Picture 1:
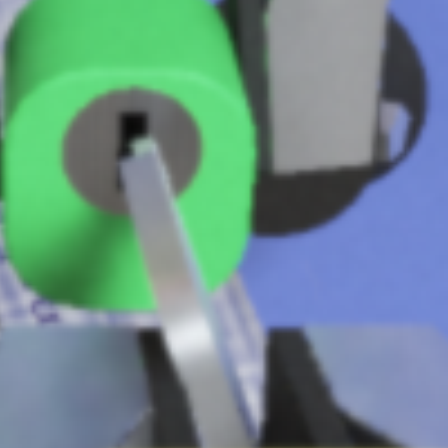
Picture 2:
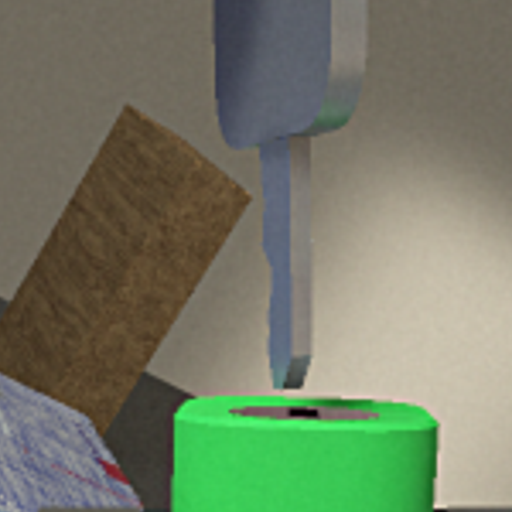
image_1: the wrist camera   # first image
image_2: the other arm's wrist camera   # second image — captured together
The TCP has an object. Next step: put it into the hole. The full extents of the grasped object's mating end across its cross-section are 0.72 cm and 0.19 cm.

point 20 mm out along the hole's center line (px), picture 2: [314, 177]
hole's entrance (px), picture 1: [131, 152]
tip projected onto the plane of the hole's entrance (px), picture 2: [286, 413]
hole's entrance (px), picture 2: [303, 413]
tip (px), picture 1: [150, 158]
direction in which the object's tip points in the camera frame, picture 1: [-0.05, -0.55, 0.83]
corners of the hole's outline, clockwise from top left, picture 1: [119, 112], [148, 112], [144, 191], [115, 190]
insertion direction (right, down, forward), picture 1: [0.01, -0.55, 0.83]
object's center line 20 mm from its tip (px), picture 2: [284, 150]
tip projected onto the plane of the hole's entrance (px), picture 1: [148, 148]
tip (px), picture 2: [287, 388]
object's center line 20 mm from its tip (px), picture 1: [180, 267]

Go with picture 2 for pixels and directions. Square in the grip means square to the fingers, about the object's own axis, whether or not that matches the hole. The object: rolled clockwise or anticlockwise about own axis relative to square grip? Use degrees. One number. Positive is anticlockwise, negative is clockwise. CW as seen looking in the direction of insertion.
21

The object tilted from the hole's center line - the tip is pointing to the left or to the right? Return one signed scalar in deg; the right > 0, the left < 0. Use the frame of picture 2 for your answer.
3

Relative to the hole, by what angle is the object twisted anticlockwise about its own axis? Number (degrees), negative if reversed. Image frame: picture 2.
21
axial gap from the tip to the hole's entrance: 2 mm

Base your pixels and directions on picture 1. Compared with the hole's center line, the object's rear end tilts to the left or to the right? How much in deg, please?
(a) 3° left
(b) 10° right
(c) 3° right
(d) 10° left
c
